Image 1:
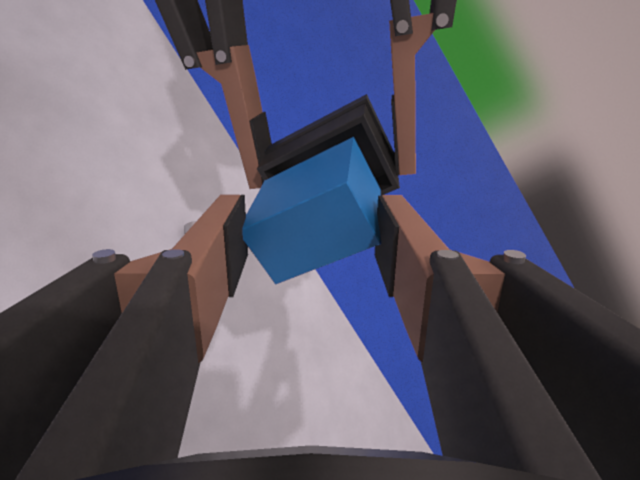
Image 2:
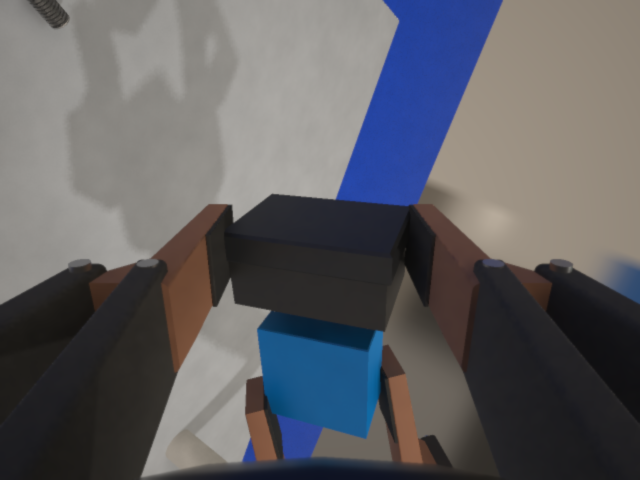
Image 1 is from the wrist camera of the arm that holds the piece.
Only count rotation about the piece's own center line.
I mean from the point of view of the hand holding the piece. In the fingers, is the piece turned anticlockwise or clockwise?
anticlockwise

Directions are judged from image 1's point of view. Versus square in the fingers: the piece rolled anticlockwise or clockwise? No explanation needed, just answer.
anticlockwise

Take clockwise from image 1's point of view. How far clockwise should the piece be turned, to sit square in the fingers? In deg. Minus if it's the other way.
30

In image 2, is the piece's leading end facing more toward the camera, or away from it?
toward

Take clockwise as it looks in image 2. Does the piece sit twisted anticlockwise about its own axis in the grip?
no
